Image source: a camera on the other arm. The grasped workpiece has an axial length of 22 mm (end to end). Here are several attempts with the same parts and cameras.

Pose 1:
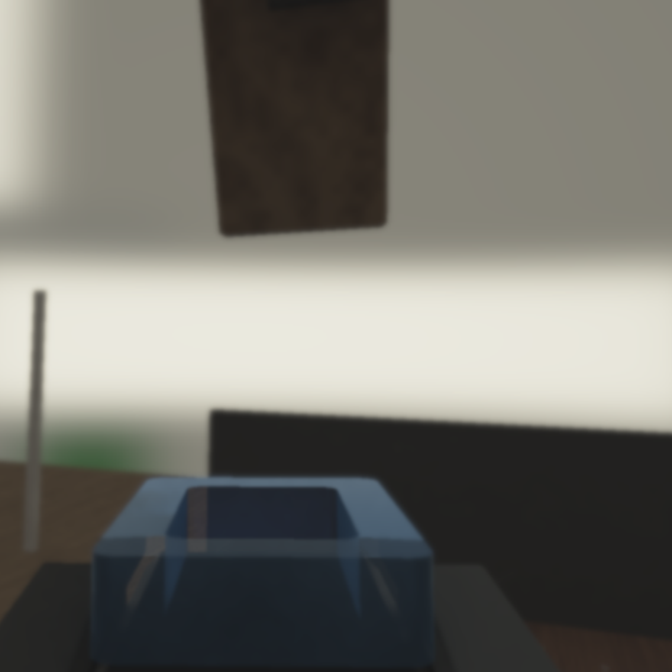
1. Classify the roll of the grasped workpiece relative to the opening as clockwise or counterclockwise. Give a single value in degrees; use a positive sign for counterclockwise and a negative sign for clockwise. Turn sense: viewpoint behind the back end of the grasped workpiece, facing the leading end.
1
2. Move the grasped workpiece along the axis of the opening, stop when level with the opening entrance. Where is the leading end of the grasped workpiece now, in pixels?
[297, 510]
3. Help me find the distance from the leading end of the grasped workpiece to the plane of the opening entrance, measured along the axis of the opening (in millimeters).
29.9 mm

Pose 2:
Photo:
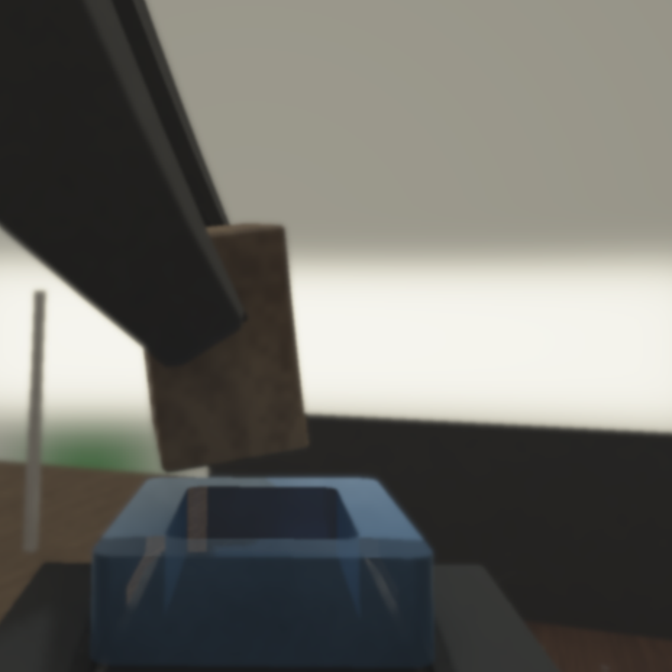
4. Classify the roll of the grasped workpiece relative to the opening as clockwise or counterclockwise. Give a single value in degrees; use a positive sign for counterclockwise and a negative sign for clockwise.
11
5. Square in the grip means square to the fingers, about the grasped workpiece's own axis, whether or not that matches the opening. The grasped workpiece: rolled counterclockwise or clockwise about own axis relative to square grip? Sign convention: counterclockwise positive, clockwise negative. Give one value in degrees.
12
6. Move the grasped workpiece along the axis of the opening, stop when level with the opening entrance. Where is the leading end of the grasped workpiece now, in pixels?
[222, 487]
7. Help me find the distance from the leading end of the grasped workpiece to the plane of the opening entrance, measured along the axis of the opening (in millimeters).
5.8 mm

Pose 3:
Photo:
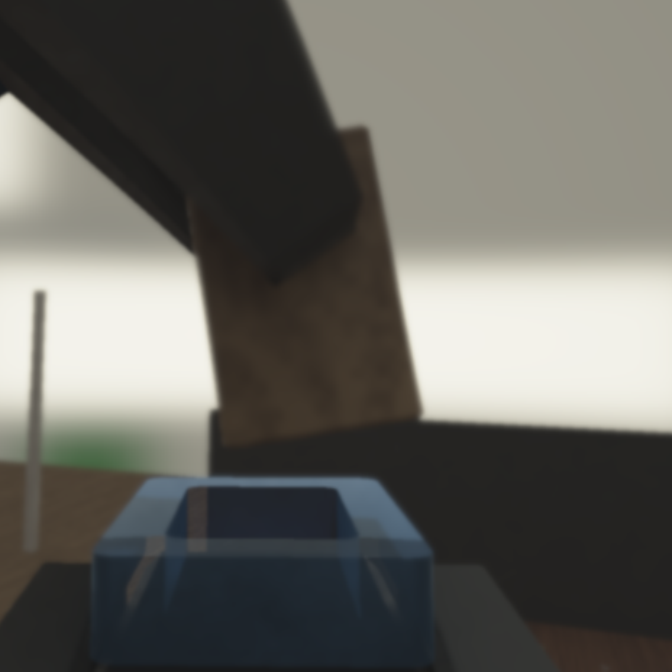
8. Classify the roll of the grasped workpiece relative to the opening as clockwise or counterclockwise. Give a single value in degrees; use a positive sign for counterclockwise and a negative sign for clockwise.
1
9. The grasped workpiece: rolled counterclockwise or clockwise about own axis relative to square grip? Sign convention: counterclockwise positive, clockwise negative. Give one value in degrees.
0
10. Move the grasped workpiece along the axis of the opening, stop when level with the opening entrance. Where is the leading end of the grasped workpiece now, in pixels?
[314, 536]
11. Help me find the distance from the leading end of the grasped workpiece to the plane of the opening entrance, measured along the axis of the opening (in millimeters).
8.8 mm

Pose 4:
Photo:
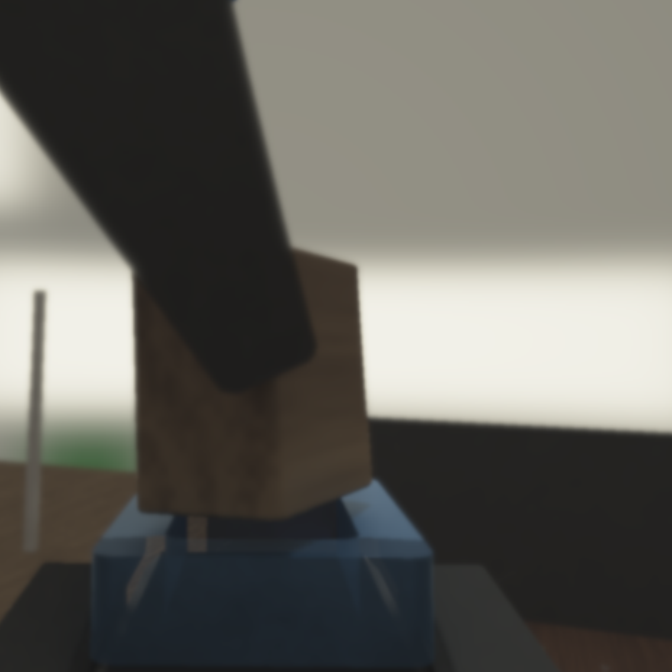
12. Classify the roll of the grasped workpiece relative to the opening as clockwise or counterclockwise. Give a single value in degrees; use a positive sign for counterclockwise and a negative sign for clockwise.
-29
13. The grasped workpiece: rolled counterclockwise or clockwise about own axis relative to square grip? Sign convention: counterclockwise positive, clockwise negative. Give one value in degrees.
-29
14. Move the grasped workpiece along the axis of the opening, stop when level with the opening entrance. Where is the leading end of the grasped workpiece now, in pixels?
[262, 514]
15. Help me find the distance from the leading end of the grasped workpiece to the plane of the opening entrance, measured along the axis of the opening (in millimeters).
1.4 mm

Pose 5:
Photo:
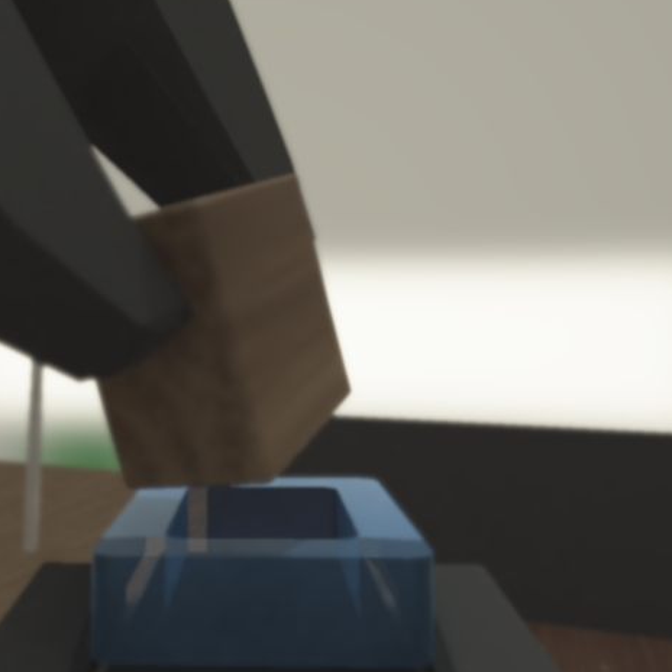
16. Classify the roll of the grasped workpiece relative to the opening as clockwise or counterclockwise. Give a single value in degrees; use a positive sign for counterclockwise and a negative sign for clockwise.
-28
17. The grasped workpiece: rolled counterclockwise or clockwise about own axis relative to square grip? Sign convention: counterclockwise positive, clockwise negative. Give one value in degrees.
0
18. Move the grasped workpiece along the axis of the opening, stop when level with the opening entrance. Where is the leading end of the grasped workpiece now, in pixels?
[247, 517]
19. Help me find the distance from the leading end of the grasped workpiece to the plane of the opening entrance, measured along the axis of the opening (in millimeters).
7.1 mm

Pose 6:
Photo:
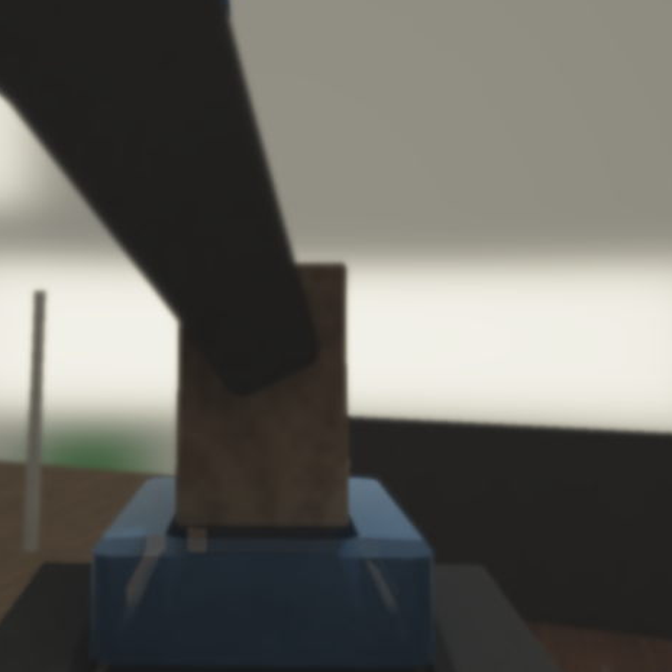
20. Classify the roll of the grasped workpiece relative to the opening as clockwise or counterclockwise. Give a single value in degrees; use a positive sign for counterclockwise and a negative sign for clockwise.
0
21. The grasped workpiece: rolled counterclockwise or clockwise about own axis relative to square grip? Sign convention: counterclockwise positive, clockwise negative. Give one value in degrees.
0
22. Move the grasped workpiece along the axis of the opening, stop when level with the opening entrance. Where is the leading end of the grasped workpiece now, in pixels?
[261, 508]
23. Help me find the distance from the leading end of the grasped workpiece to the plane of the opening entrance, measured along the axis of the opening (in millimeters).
0.5 mm

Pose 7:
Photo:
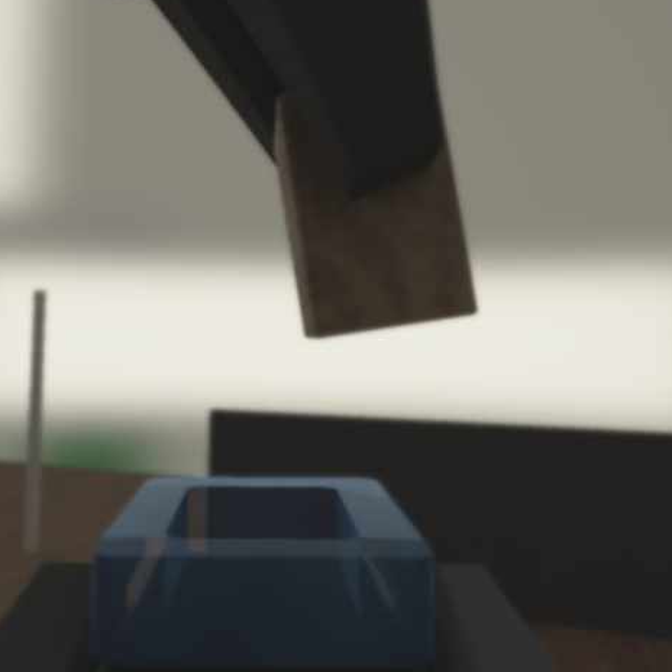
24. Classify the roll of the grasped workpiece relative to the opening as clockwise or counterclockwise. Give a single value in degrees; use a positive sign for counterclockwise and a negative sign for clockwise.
0
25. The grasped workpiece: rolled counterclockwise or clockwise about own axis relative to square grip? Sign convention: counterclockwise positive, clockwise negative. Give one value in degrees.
0
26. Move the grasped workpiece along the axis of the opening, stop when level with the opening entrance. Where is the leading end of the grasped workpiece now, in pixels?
[383, 504]
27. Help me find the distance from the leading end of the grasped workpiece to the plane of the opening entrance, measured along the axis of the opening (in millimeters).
17.3 mm

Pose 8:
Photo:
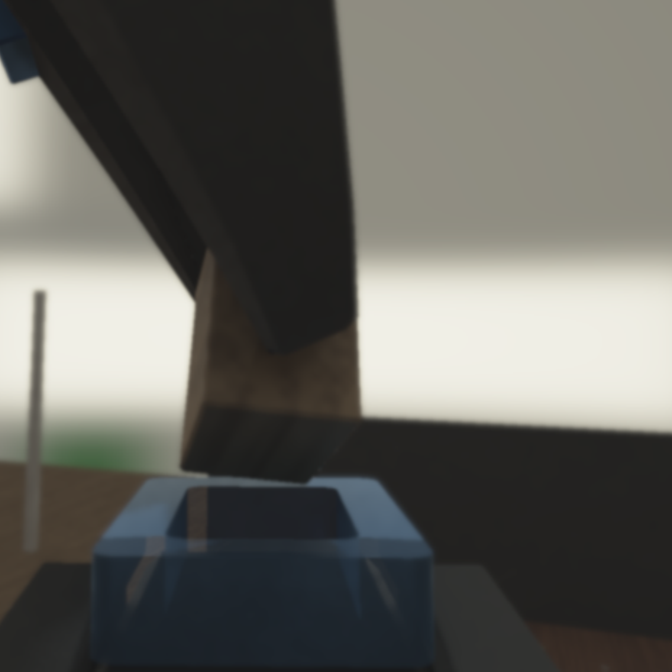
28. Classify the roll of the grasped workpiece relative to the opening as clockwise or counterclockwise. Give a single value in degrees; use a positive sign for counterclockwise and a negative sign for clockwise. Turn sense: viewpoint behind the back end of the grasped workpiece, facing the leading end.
11
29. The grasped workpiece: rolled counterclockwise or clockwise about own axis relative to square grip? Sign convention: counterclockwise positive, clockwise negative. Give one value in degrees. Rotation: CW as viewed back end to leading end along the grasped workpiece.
-2
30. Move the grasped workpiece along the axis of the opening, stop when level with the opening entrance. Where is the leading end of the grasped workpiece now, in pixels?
[262, 504]
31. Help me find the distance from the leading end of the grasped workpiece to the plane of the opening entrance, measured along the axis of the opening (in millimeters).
5.3 mm
